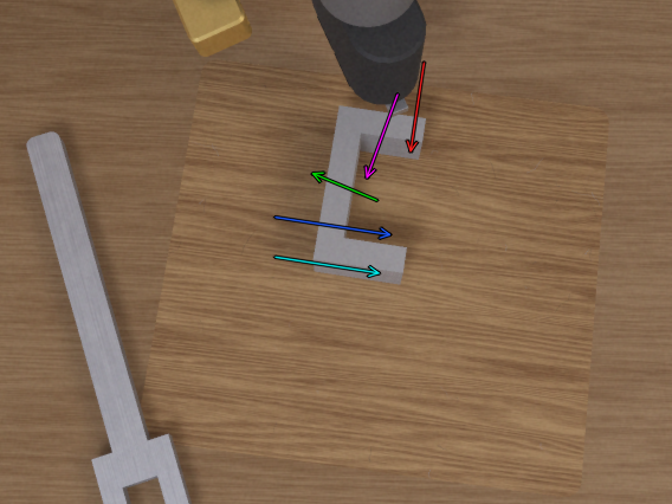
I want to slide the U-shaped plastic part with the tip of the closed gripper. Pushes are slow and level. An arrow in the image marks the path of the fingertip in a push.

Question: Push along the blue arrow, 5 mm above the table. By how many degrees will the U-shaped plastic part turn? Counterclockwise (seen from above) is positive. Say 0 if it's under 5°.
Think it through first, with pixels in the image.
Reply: The push goes from [275, 217] to [389, 234].
In the image, it goes mostly right.
The center of mass is at [358, 193]. Projected to the push's height, it's at [357, 199].
The push's line passes below the center of mass.
Pushing right, below the center of mass, turns it counterclockwise.
Answer: 41
